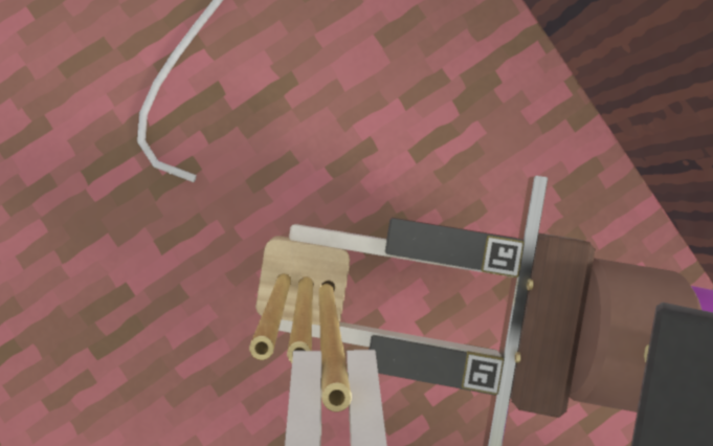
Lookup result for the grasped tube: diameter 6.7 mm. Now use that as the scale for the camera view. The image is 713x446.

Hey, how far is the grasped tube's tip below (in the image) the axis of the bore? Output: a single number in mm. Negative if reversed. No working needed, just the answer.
0

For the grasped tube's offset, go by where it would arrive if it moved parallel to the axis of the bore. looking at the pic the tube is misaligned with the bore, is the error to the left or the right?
to the left

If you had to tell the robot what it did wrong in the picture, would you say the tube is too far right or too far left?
I'd say it's too far left.

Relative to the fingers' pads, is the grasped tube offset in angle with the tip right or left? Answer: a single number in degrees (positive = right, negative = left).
-2

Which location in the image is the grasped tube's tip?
(326, 291)

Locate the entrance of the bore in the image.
(328, 287)

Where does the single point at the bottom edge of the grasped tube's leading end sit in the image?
(326, 298)

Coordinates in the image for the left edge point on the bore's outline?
(320, 287)

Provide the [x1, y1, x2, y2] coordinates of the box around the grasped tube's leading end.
[318, 284, 333, 298]

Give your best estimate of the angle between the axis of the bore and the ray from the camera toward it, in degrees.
10°

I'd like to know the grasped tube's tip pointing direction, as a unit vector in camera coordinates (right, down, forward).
[-0.03, -0.04, 1.00]

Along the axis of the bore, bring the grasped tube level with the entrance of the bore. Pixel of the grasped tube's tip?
(325, 287)
